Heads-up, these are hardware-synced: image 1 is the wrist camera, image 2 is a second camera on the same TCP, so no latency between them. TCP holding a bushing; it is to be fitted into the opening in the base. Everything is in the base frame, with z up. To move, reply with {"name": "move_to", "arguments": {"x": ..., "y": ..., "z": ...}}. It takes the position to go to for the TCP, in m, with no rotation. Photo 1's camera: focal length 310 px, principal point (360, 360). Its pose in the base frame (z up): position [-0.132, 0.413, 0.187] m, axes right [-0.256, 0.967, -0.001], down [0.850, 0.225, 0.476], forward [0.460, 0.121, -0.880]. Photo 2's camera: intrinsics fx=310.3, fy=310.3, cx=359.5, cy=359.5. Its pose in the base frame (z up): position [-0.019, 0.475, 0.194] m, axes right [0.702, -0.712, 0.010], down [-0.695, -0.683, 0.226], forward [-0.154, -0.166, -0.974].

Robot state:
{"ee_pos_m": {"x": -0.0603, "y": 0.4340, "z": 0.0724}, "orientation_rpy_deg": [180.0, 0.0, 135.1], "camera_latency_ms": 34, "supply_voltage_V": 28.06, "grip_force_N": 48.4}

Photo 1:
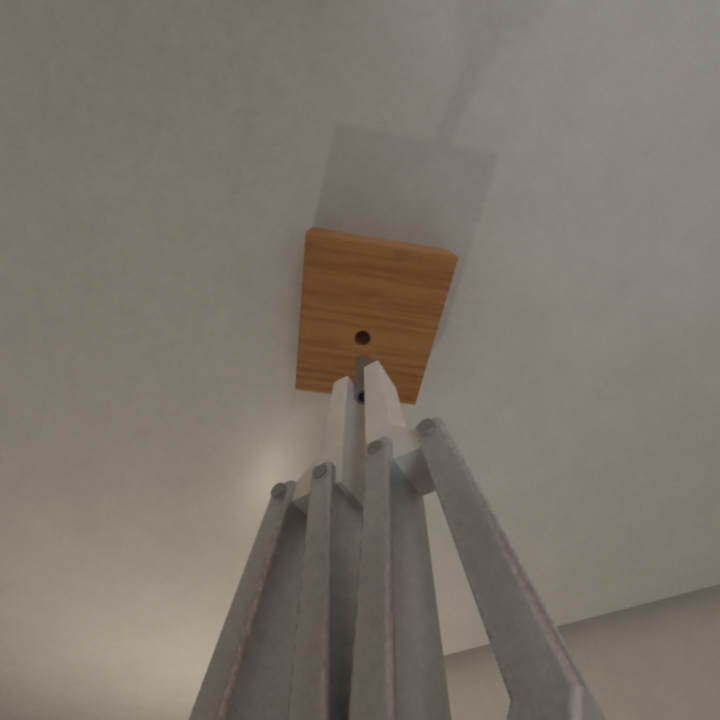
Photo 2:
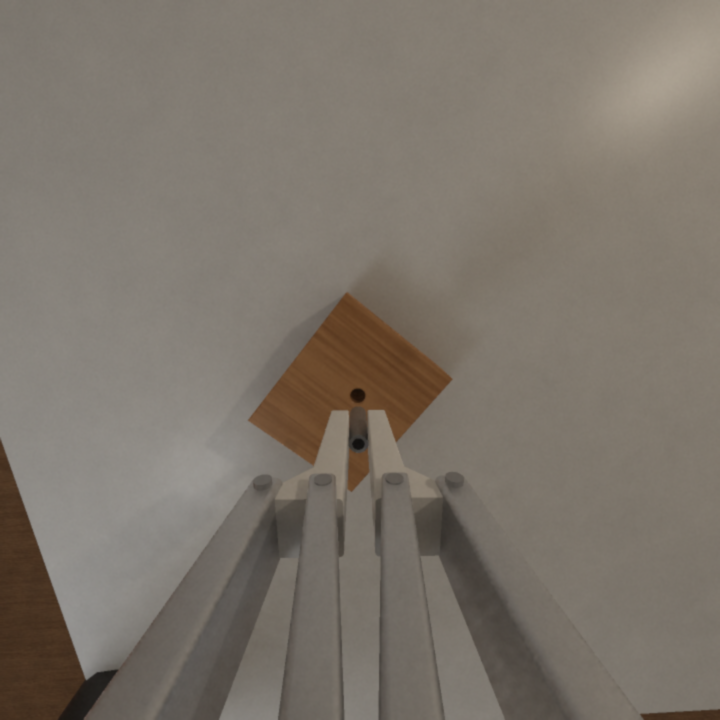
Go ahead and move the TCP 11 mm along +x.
{"name": "move_to", "arguments": {"x": -0.0493, "y": 0.4340, "z": 0.0724}}
